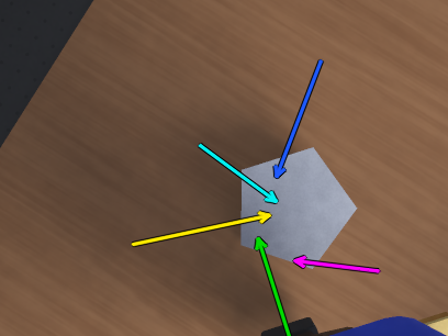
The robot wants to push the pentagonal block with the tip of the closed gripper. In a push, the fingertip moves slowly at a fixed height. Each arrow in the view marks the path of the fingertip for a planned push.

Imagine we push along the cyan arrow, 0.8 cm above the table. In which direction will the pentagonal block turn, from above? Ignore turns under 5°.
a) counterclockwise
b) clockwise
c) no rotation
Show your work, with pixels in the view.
The push goes from (200, 145) to (275, 201).
In the view, it goes mostly right.
The center of mass is at (291, 210).
The push's line passes through the center of mass.
Pushing right, through the center of mass, slides it with almost no turn.
Answer: c
